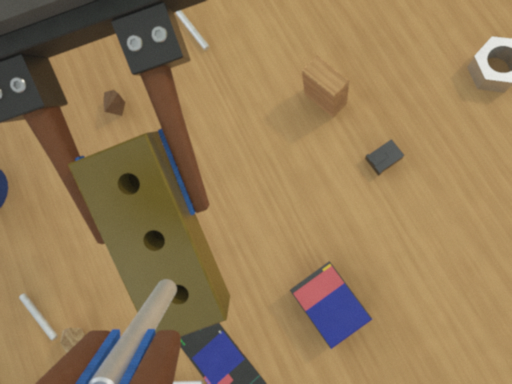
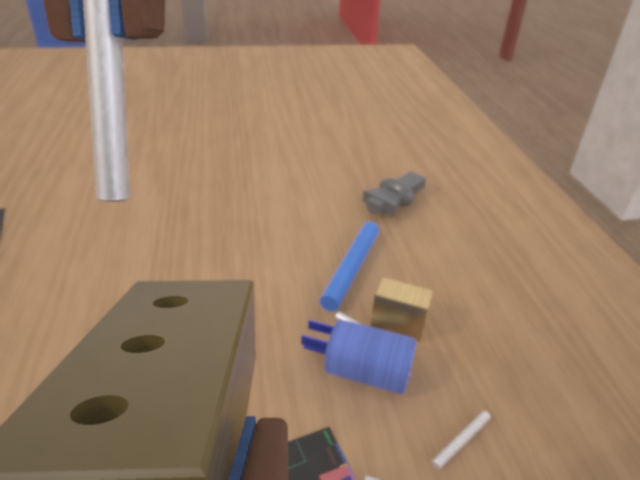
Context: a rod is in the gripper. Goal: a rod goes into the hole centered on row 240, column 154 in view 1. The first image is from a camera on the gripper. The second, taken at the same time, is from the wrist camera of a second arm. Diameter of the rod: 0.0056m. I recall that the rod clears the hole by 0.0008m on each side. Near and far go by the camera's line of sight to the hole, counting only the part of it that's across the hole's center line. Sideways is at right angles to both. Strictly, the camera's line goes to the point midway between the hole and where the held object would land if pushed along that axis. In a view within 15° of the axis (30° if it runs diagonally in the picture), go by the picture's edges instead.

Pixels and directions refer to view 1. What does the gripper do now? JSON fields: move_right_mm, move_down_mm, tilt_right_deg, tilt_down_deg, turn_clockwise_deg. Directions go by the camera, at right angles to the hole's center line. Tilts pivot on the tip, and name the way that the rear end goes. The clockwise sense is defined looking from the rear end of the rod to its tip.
{"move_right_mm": -8.9, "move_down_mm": -6.6, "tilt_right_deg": 2, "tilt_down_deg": 0, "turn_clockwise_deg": 0}
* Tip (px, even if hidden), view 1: (167, 288)
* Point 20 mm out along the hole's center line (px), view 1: (136, 261)
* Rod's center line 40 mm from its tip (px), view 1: (112, 376)
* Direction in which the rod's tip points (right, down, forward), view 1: [0.04, -0.18, 0.98]
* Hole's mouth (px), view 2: (143, 343)
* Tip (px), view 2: (113, 199)
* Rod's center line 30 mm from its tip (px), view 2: (102, 15)
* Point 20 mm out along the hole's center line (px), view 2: (133, 227)
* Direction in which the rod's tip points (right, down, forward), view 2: [-0.04, 0.97, 0.25]
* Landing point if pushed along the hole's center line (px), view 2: (124, 322)
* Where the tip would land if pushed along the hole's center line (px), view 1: (182, 259)
